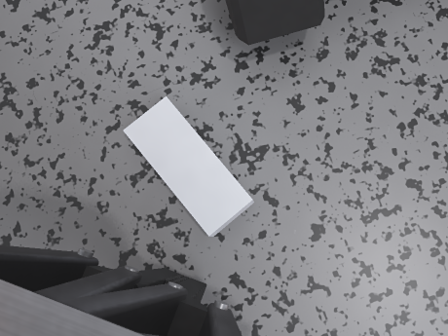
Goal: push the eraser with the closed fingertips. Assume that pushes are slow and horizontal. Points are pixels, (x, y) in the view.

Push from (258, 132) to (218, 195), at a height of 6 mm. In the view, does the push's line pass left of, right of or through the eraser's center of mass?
Right of it

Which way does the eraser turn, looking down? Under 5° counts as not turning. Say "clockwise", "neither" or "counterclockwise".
clockwise
